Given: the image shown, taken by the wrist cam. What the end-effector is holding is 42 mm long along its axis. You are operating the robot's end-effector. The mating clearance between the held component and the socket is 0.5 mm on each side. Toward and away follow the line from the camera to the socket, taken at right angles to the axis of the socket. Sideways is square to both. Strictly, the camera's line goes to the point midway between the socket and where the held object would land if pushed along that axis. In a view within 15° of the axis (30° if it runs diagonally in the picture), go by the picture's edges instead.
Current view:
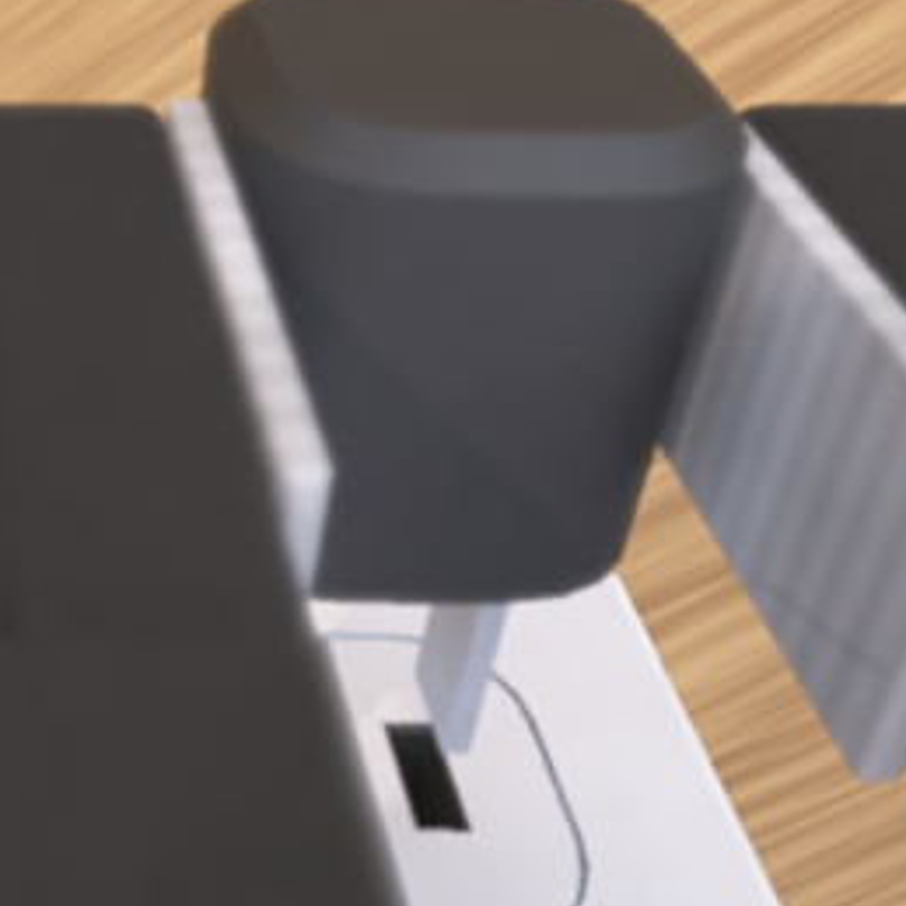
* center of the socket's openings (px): (321, 773)
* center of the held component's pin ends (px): (329, 715)
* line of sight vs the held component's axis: 46°

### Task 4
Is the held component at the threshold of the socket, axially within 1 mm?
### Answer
no
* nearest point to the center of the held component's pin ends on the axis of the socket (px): (342, 702)
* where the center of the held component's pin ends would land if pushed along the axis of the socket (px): (309, 787)

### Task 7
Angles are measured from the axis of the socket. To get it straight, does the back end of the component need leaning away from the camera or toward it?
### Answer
Toward the camera

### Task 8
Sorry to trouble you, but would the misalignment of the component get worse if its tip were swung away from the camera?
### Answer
No

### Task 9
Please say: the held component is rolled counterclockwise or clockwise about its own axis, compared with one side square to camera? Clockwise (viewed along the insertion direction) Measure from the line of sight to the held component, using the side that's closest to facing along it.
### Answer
counterclockwise

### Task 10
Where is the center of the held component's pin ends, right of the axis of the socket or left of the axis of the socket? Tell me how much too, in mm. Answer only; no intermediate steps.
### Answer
left, 0.5 mm

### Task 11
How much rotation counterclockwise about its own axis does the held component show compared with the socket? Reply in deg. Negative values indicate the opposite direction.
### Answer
-1

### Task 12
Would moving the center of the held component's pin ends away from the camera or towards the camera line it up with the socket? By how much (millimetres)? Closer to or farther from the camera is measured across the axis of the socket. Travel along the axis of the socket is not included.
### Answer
away, 1.3 mm

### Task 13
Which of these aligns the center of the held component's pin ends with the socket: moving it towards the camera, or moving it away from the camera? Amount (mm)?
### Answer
away, 1.3 mm
